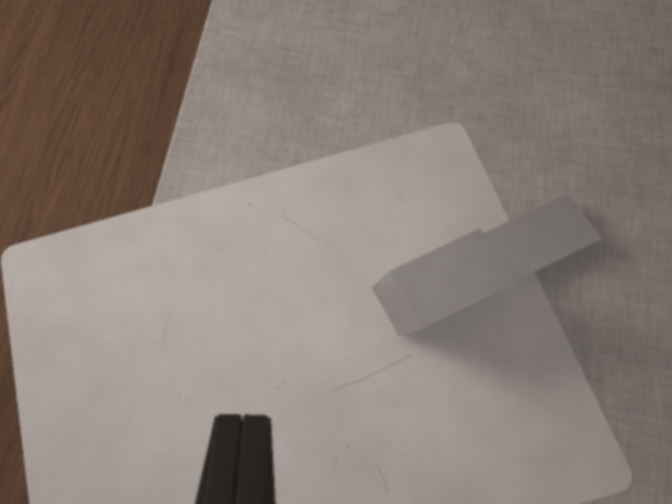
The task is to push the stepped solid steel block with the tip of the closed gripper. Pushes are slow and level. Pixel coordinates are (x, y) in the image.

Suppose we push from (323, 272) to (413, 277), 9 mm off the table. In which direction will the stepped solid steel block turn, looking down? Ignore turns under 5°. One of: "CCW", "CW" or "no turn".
CCW
